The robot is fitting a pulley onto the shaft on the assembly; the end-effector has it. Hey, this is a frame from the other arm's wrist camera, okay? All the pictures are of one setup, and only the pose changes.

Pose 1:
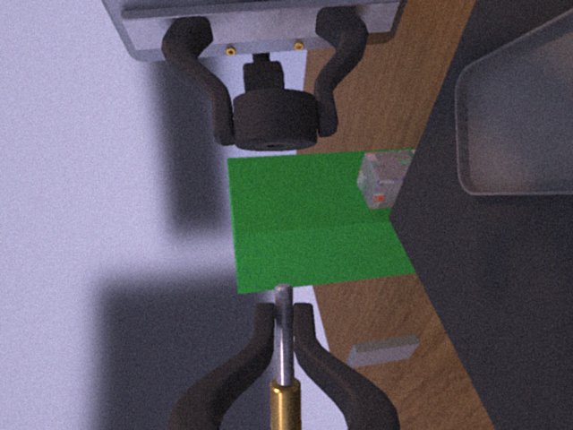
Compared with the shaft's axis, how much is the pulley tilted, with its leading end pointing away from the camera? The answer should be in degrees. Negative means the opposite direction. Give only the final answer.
-3
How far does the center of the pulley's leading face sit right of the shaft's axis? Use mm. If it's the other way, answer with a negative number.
-2
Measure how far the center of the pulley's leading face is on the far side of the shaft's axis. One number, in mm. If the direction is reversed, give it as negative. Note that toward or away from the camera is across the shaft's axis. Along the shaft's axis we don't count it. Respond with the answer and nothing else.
9
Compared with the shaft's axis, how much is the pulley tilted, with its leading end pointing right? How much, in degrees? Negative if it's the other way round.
1
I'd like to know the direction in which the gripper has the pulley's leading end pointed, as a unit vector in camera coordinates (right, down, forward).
[0.03, 1.00, 0.04]

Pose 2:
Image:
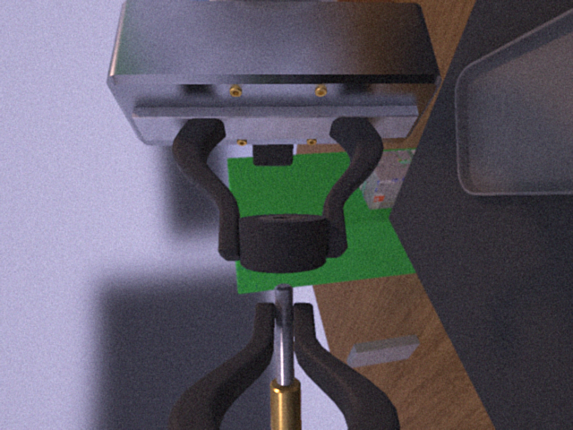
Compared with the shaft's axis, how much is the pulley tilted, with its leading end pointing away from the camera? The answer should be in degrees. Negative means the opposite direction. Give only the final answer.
0
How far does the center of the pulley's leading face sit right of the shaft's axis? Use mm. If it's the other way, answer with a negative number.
0
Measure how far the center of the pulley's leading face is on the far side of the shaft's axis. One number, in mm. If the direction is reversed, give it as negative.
0
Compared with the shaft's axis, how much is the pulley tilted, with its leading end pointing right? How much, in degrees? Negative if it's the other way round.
0
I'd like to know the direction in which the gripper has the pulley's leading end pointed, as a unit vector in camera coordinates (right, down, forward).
[0.02, 1.00, 0.09]

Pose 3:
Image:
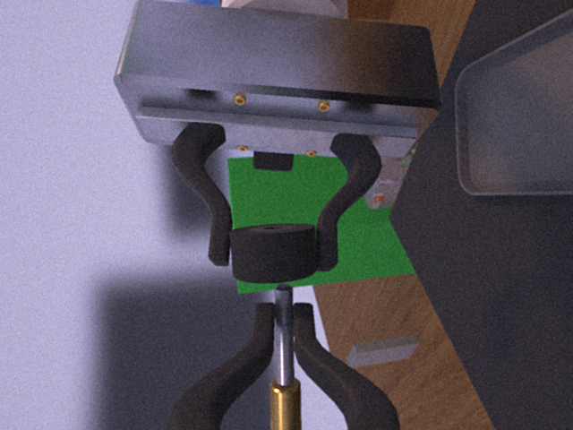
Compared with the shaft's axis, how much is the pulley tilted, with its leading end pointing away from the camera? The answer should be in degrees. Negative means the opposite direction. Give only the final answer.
-1
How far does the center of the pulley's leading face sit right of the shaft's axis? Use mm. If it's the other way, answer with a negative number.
-3
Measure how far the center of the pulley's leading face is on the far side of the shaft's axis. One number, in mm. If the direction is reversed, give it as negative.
2
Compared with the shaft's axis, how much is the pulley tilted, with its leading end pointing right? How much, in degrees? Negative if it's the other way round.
2
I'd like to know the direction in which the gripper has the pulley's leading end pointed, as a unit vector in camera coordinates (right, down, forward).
[0.06, 1.00, 0.07]

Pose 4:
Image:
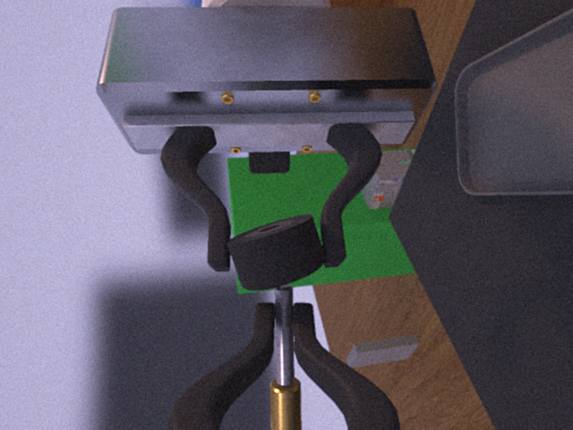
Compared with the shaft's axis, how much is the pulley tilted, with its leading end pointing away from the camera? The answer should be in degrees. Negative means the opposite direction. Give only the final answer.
1
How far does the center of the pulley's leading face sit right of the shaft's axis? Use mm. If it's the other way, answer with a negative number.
0
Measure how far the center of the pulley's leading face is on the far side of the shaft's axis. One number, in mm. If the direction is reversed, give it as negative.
-4
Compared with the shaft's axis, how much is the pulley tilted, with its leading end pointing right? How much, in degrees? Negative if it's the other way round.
16
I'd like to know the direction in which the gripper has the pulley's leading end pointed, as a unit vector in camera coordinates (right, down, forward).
[0.30, 0.95, 0.10]

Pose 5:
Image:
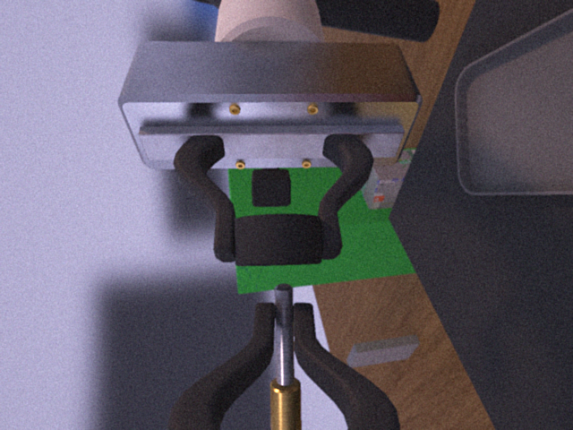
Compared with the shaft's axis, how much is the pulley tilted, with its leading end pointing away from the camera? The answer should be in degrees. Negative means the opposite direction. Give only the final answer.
-12
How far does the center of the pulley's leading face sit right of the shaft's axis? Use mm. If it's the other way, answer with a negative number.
-2
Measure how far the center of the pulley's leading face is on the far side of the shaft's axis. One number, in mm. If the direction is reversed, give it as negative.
-1
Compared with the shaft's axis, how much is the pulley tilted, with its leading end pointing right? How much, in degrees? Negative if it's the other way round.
0
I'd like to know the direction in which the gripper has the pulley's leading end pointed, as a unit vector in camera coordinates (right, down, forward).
[0.03, 0.99, -0.12]

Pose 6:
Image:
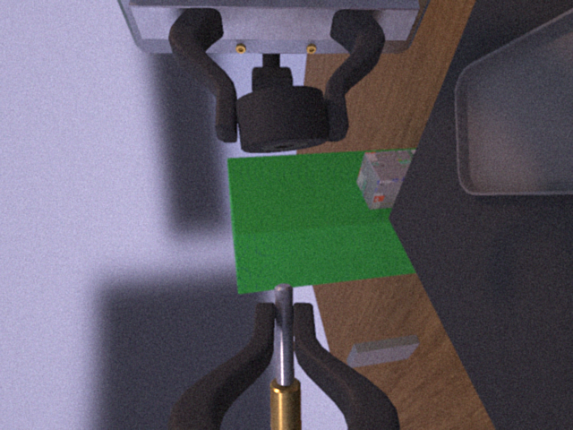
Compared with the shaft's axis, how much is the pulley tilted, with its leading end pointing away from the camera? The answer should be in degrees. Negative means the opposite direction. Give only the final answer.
-2
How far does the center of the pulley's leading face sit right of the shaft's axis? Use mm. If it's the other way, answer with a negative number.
1
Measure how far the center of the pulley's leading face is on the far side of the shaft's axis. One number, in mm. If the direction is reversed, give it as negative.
2
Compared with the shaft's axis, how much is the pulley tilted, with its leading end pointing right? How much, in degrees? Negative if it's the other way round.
5
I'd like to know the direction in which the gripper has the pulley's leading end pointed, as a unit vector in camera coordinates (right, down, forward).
[0.11, 0.99, 0.06]

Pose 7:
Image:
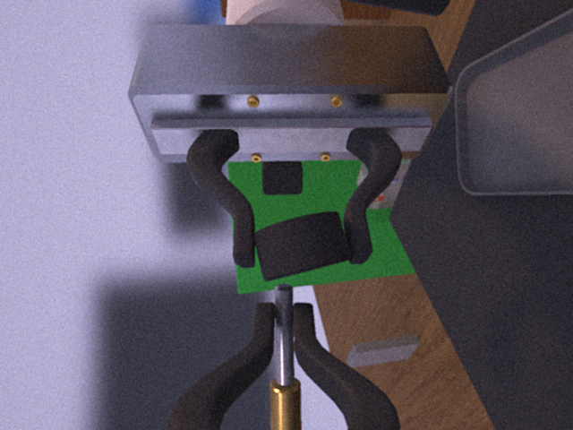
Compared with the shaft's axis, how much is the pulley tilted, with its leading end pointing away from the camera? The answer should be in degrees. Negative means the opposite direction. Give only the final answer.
-15
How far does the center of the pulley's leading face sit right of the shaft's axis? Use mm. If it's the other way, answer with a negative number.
9
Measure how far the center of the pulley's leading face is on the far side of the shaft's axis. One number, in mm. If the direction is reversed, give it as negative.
-7
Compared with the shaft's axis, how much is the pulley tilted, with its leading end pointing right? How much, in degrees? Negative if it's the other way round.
14
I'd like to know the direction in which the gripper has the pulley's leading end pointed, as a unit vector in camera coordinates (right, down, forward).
[0.25, 0.95, -0.18]

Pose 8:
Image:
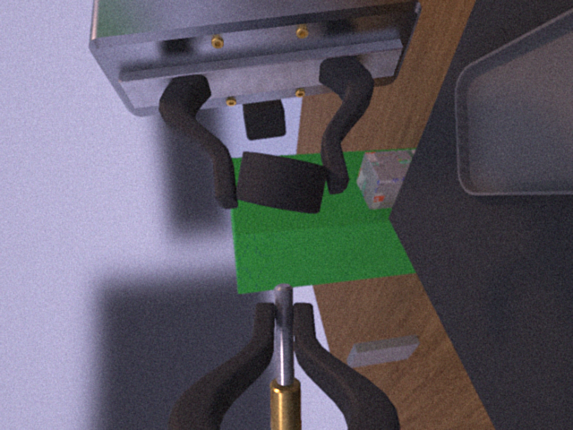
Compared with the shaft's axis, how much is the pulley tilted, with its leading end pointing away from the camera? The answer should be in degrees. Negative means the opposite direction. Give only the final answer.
0
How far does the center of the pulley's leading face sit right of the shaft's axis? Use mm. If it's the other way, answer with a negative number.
-2
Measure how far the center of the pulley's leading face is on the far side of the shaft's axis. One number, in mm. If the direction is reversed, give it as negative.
2
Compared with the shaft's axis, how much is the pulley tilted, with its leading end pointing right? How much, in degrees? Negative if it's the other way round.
-12
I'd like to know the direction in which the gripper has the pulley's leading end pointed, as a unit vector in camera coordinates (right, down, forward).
[-0.18, 0.98, 0.08]
